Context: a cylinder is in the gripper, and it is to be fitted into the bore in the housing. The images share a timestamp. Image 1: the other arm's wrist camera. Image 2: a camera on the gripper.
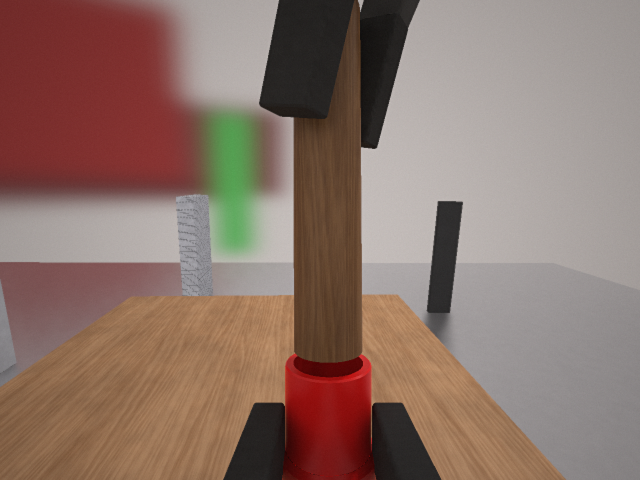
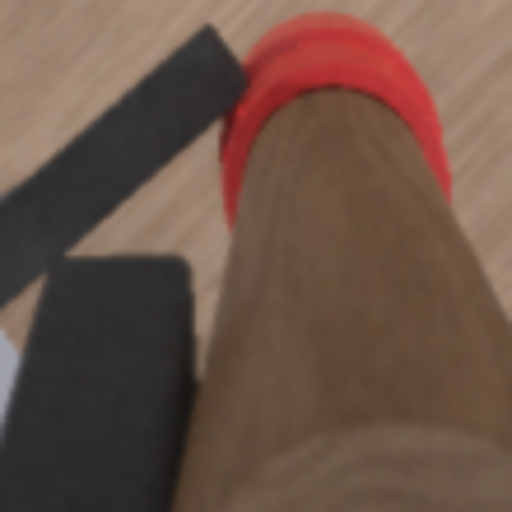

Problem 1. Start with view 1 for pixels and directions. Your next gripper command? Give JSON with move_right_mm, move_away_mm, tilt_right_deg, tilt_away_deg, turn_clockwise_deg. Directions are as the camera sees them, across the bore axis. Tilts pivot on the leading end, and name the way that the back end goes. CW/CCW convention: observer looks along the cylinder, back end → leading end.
{"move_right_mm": 0.0, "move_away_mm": 0.0, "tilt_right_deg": 0, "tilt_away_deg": 0, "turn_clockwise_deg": 0}
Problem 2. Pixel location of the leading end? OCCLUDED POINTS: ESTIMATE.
(328, 348)
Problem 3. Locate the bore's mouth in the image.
(328, 361)
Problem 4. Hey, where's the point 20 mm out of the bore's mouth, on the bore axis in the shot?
(328, 287)
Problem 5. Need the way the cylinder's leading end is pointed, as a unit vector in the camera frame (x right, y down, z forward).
[0.00, 1.00, -0.02]
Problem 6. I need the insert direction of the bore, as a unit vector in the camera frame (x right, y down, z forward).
[0.00, 1.00, -0.02]
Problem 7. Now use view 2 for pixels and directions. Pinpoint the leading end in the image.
(337, 193)
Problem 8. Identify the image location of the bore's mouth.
(336, 186)
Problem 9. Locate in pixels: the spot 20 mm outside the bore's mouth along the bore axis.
(342, 232)
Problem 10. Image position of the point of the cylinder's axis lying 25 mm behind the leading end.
(345, 254)
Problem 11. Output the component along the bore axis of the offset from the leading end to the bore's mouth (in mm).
3.4
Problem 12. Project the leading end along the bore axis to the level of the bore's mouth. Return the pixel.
(336, 186)
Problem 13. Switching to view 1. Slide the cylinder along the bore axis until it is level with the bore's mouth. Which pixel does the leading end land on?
(328, 361)
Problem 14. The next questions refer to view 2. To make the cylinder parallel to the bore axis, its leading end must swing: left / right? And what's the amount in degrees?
0°
